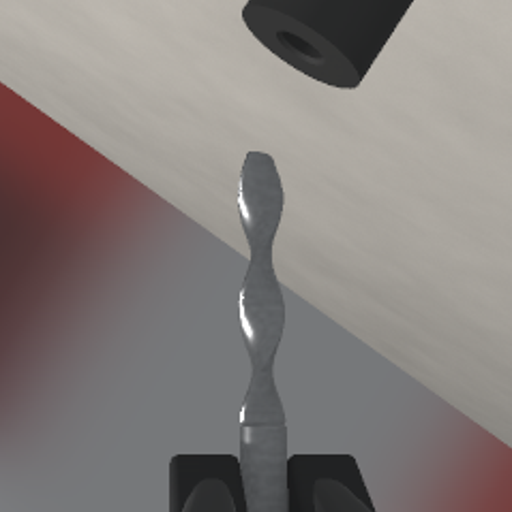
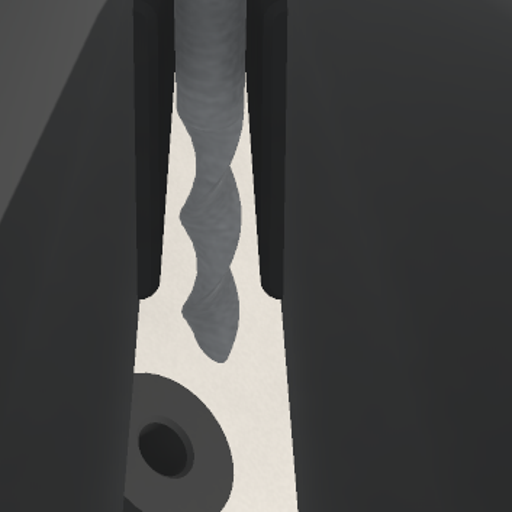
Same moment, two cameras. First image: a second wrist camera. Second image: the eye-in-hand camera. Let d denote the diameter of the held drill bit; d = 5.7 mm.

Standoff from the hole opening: 13.2 mm
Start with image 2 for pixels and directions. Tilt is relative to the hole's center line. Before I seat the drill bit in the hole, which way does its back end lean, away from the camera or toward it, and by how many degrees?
Toward the camera, by 24 degrees.
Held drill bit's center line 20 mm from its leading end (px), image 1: [261, 315]
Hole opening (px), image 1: [300, 48]
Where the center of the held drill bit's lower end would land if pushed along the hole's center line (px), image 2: [141, 407]
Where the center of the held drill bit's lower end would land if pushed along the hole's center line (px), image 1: [317, 69]
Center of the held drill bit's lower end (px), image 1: [260, 156]
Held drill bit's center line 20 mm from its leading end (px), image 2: [210, 211]
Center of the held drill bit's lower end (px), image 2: [210, 340]
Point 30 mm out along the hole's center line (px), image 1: [166, 252]
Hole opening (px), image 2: [165, 446]
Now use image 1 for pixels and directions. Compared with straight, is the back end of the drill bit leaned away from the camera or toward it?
Toward the camera
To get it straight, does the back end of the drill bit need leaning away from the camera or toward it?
Away from the camera
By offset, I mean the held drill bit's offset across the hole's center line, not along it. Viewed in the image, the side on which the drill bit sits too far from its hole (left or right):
Right
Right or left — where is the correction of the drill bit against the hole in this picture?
Left
